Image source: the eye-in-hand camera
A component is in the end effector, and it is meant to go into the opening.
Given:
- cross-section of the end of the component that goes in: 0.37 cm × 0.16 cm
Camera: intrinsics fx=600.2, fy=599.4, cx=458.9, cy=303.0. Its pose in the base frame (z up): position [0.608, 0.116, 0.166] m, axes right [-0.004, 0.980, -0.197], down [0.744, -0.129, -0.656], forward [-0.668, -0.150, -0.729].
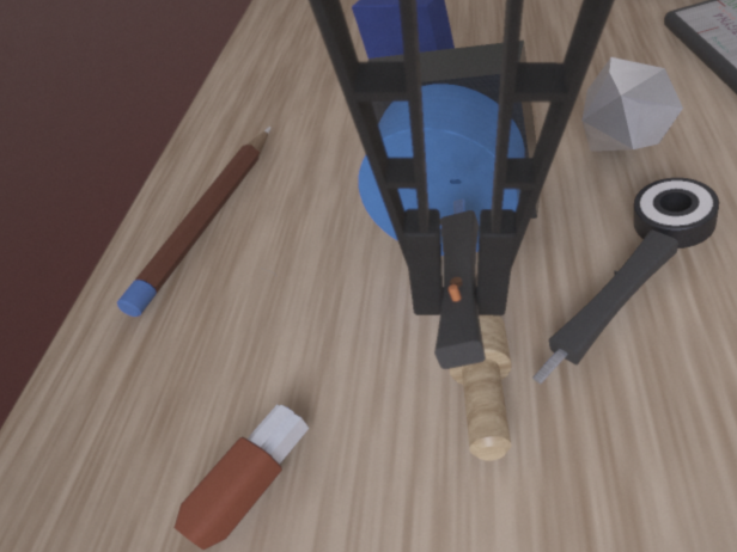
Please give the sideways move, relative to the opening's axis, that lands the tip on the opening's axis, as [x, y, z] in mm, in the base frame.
[-0.5, -3.0, 0.5]
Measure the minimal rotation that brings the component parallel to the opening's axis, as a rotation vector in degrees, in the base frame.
[1, 9, -12]
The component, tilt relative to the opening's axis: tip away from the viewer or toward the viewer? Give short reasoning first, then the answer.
Tip at (459, 201)
50 mm back along its center line: (459, 292)
If it were straight, that would be at (430, 315)
The difference has a component of 24.9 px toward the viewer
At about 2.27 px/mm, that's 24.9 / 2.27 = 11.0 mm
Its tail end leans asin(11.0 / 50) = 13° that way, so its tip points away from the viewer
Final answer: Away
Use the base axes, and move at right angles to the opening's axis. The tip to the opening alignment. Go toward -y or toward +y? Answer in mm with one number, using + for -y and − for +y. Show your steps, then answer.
Move to the right ≈ -3.0 mm, along [0.15, 0.91, -0.39]
Move away from the viewer ≈ 0.7 mm, along [-0.06, -0.39, -0.92]
y: -3.0 × 0.91 + 0.7 × -0.39 = -3.0 mm
Final answer: 3.0
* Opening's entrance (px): (455, 181)
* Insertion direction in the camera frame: [0.16, -0.76, 0.63]
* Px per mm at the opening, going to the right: 2.9
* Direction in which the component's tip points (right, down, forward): [0.00, -0.63, 0.78]
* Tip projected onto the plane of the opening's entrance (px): (464, 182)
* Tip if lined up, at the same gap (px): (450, 200)
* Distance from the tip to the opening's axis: 3.1 mm
